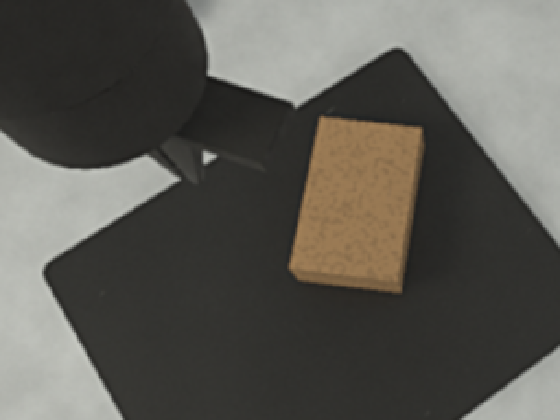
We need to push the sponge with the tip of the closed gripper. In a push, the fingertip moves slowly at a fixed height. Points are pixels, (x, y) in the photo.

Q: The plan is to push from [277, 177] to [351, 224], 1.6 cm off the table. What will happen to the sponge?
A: It slides, and turns counterclockwise by about 25° (seen from above).
